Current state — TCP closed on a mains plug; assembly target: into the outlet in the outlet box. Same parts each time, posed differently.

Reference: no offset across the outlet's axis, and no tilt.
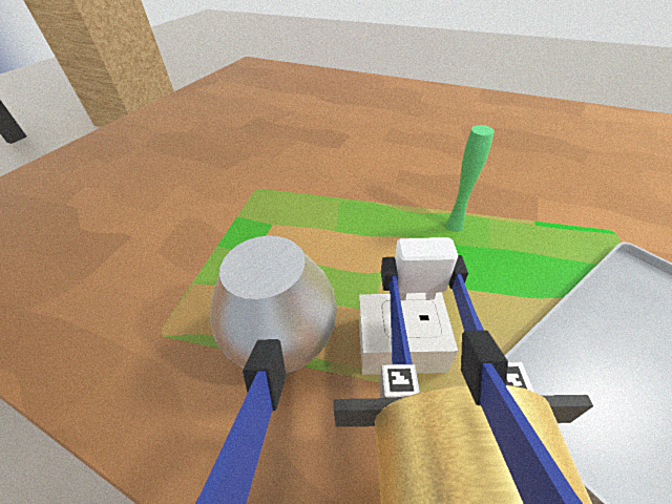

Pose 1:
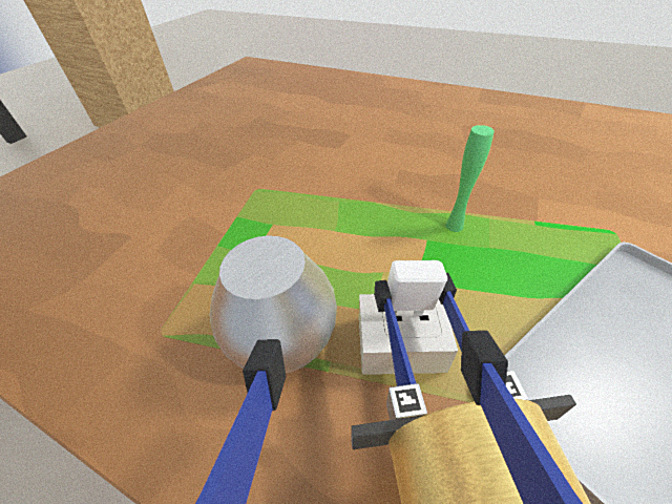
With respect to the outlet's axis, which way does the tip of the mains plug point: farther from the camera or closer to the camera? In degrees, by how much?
Closer, 2 degrees
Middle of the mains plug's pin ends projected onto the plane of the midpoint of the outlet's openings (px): (404, 316)

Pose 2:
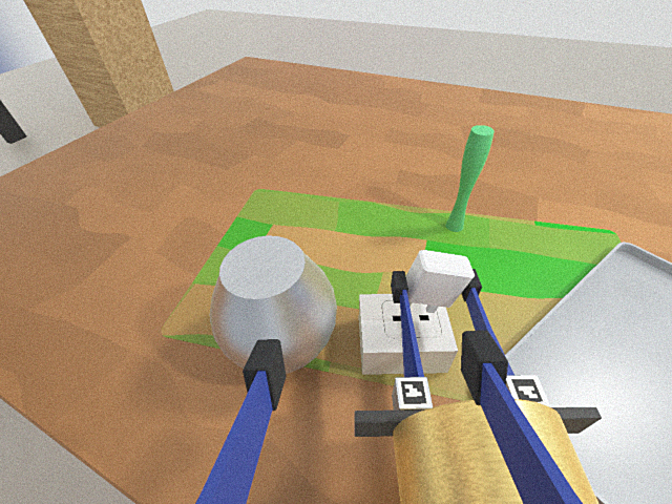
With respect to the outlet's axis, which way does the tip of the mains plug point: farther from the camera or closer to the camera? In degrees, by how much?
Closer, 6 degrees
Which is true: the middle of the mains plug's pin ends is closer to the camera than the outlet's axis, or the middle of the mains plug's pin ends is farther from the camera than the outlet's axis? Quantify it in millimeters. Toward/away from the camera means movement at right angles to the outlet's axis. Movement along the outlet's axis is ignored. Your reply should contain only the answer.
Closer, 0.7 mm
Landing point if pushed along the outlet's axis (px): (413, 319)

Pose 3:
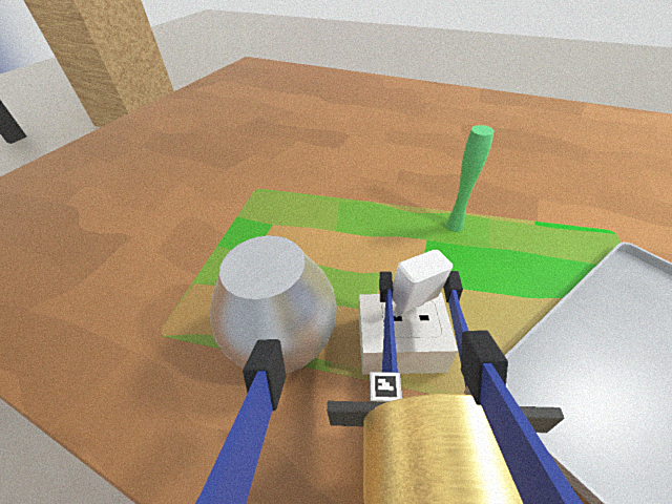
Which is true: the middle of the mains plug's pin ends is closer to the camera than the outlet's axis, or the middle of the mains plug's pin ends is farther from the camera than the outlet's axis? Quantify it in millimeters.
Farther, 3.4 mm
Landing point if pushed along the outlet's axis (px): (407, 313)

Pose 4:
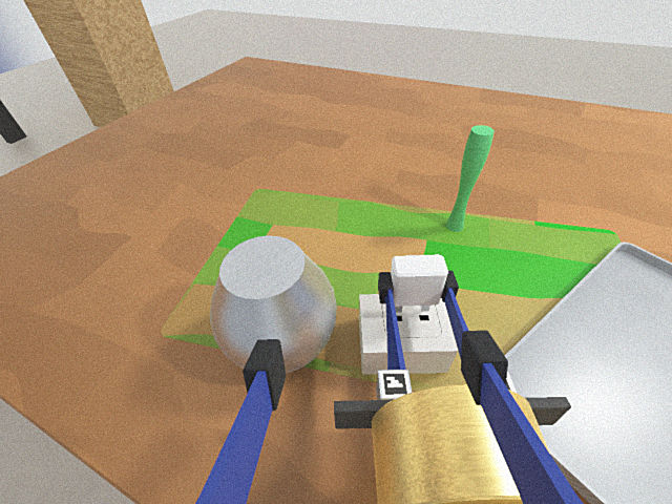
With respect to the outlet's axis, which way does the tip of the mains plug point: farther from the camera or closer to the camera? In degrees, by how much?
Closer, 1 degree
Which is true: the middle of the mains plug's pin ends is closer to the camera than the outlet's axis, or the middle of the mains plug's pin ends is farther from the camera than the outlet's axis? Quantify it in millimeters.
Farther, 3.6 mm
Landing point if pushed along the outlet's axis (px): (410, 314)

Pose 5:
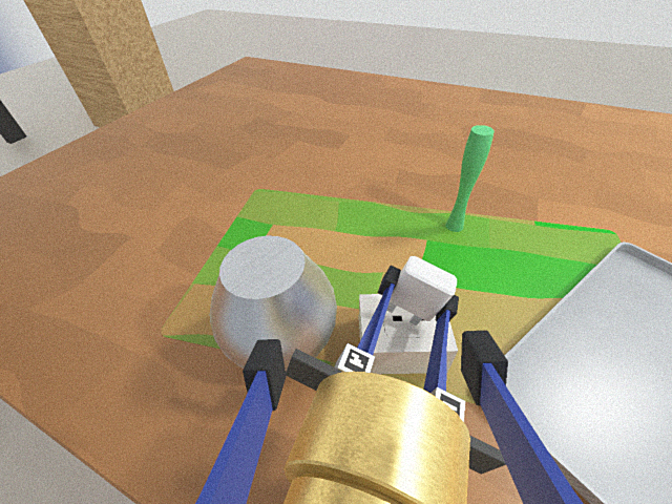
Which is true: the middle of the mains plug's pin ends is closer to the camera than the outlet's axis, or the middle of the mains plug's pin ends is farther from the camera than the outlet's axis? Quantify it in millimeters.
Closer, 3.3 mm
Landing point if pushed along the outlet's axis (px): (400, 318)

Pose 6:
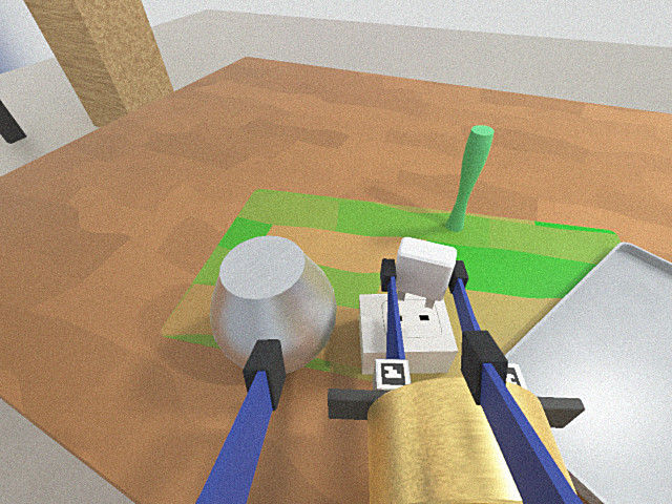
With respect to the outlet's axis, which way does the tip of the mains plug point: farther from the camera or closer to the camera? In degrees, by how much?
Closer, 3 degrees
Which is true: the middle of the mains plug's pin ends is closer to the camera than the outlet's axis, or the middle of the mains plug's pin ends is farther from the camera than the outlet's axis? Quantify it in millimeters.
Closer, 0.3 mm
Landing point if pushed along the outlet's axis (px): (410, 318)

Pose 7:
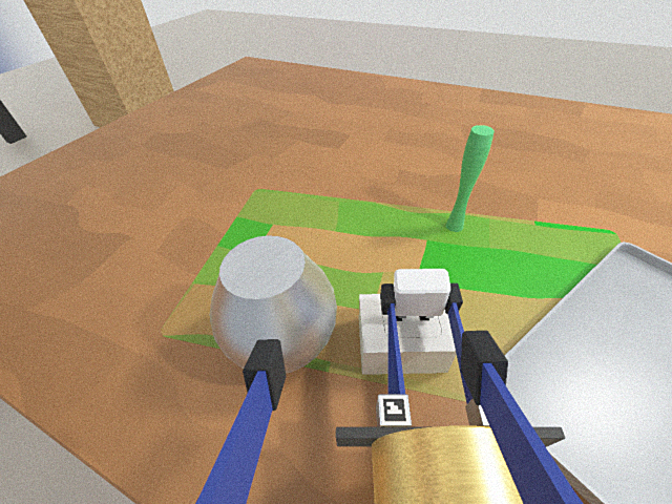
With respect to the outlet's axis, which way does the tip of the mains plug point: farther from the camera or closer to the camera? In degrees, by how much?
Farther, 8 degrees
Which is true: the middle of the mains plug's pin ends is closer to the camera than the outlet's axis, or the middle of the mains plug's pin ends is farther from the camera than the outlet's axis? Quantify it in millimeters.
Farther, 2.2 mm
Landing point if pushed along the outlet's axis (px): (415, 317)
